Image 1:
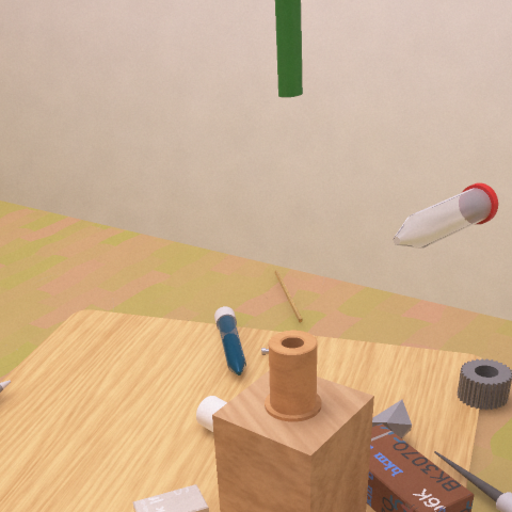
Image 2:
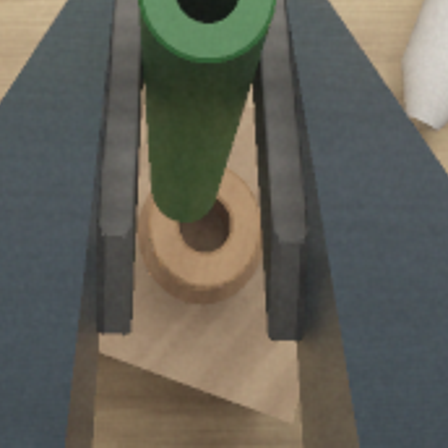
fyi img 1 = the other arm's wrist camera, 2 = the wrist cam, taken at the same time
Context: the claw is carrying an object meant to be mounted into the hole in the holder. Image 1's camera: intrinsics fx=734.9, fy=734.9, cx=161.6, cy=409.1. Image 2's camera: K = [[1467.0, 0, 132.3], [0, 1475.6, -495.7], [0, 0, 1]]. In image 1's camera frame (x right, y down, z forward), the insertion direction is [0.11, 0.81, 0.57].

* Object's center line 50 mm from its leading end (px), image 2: (192, 112)
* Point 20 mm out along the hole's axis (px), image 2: (208, 215)
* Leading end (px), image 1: (290, 94)
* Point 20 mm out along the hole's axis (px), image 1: (292, 291)

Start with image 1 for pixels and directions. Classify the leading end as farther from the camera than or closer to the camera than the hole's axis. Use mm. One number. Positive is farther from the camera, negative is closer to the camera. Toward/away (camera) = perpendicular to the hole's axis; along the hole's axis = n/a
-4.4

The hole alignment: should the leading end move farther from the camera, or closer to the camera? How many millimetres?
Farther, 4.4 mm
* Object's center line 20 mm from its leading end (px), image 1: (288, 17)
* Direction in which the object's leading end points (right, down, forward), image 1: [0.13, 0.82, 0.56]
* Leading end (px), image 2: (184, 185)
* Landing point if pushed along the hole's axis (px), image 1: (291, 347)
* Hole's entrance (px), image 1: (292, 341)

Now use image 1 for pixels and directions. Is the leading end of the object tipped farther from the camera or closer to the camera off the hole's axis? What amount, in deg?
0°

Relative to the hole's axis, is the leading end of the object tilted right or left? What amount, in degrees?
Right, 1°
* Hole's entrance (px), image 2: (204, 223)
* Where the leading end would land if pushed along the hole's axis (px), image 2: (177, 230)
